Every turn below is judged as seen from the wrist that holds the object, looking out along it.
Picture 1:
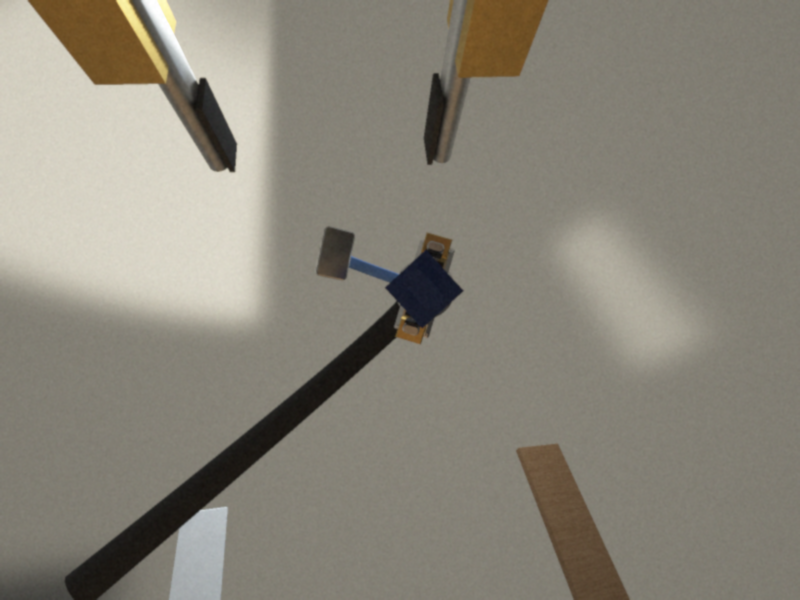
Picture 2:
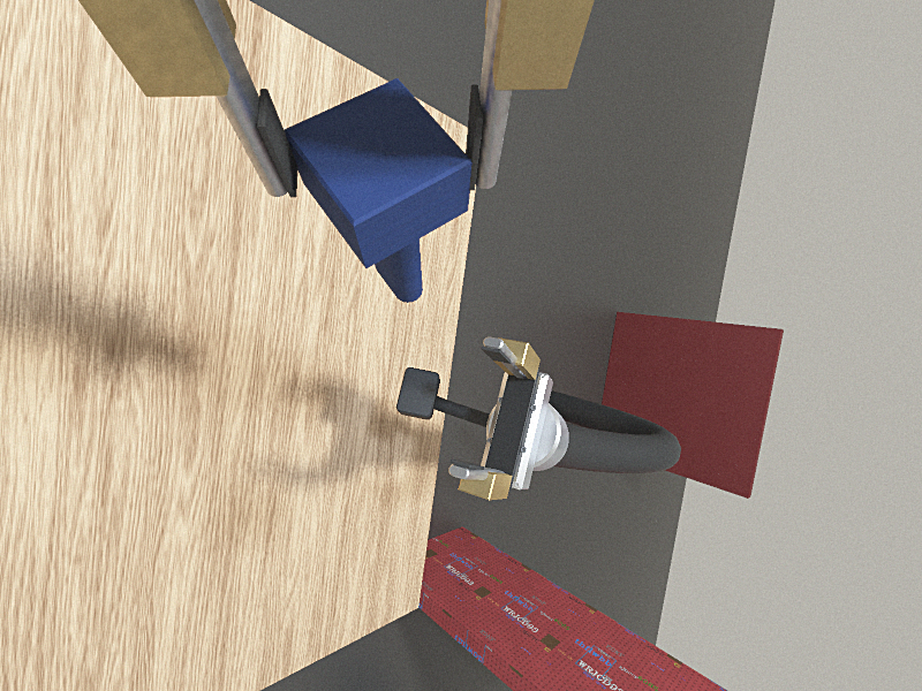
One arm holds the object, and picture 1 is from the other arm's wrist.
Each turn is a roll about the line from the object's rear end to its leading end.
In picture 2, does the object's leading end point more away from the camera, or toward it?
Away
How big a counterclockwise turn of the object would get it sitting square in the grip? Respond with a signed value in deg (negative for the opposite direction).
-30.8
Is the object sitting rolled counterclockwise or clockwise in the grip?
Counterclockwise
